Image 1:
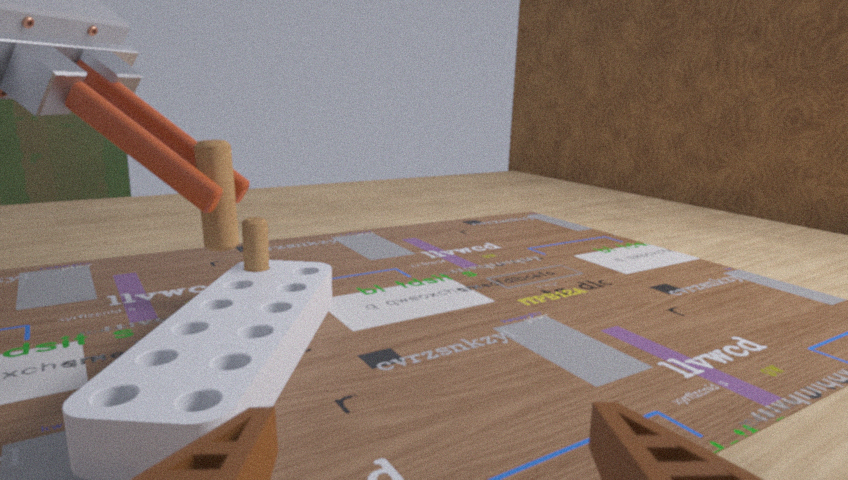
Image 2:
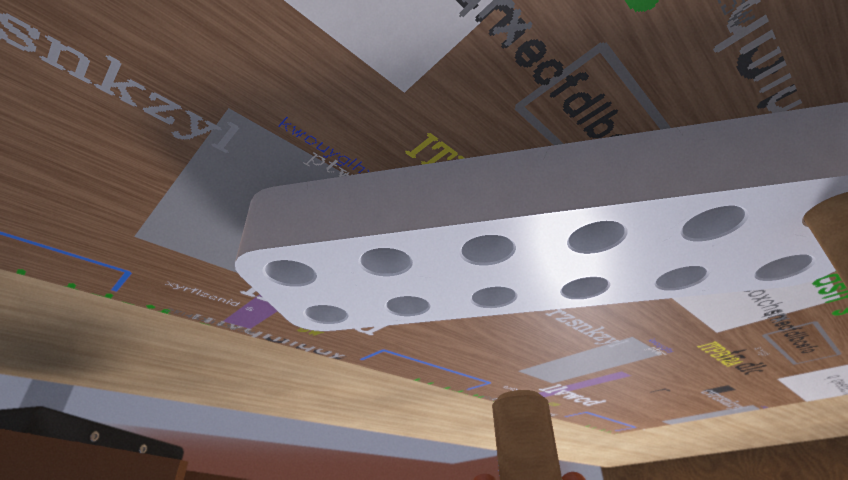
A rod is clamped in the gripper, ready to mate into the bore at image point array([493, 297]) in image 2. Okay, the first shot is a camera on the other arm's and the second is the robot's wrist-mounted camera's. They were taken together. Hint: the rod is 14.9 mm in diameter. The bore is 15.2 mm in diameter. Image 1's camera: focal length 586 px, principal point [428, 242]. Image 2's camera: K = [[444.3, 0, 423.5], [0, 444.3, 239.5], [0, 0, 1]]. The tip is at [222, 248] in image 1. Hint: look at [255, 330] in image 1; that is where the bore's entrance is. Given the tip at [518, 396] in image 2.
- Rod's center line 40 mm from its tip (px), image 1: [213, 158]
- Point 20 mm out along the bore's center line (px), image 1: [254, 289]
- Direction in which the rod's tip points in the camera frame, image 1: [0.00, 0.97, 0.25]
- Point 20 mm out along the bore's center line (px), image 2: [500, 353]
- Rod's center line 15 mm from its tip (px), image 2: [527, 456]
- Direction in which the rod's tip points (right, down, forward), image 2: [-0.02, -0.80, 0.59]
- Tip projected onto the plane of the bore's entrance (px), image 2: [502, 275]
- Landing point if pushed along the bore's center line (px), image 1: [226, 326]
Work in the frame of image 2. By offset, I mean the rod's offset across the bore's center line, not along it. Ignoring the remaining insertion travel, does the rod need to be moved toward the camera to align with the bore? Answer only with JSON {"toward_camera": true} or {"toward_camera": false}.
{"toward_camera": false}
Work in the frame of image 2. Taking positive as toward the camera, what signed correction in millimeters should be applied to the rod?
-15 mm
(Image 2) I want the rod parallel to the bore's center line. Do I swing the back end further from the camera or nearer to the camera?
Further
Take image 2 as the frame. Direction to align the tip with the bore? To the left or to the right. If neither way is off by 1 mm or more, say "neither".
Left
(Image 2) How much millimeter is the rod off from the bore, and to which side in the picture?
4 mm to the right
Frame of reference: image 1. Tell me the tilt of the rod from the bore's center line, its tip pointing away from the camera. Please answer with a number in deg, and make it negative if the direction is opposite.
-1
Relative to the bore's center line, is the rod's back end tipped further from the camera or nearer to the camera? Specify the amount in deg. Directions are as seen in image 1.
Further, 1°
